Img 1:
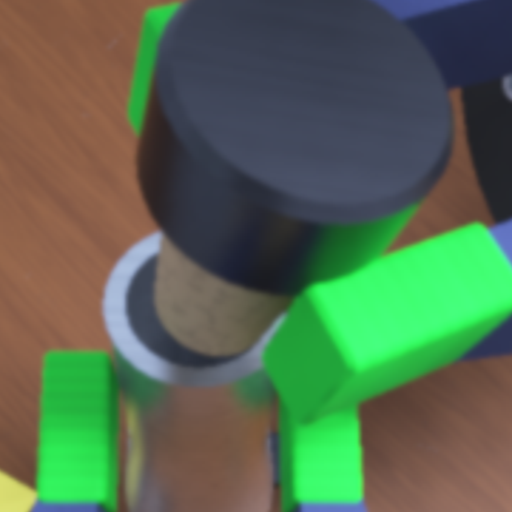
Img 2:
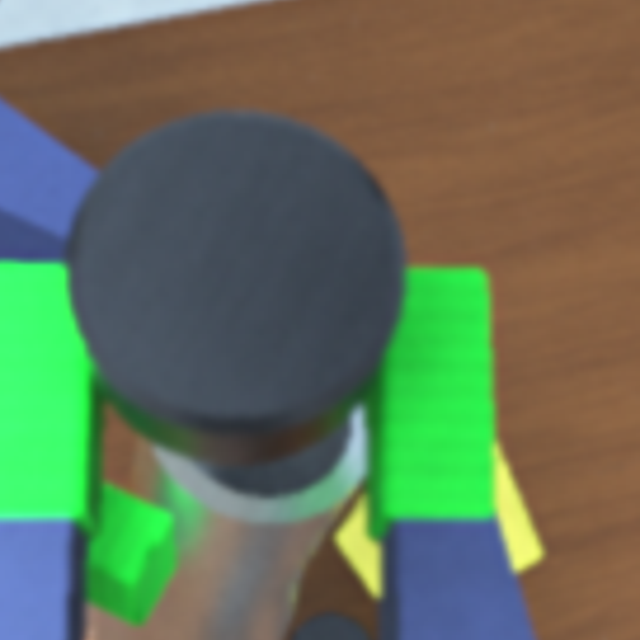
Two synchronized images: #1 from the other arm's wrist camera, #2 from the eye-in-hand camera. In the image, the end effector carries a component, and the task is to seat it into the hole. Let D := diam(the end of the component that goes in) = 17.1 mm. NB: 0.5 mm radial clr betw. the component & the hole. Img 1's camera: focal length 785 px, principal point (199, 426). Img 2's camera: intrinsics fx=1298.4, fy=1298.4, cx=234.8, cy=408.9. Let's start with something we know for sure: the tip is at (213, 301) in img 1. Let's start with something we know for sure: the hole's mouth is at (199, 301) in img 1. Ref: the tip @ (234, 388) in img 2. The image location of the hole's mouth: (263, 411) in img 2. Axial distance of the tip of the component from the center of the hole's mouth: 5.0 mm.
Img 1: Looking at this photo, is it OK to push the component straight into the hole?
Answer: Not yet. Swing the component's tail end 12 degrees left and 2 degrees away from the camera, pivoting on its tip. Move the component 2 mm left and 3 mm away from the camera. Then push it straight in.
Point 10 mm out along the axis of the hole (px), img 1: (199, 252)
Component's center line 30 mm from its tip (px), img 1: (300, 112)
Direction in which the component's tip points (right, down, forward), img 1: [-0.21, 0.35, 0.91]
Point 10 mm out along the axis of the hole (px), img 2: (280, 366)
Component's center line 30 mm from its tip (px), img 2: (235, 278)
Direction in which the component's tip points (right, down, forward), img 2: [0.00, 0.24, 0.97]
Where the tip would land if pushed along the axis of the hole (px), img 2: (227, 409)
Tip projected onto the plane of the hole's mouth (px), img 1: (213, 324)
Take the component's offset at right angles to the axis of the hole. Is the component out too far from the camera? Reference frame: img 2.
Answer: No
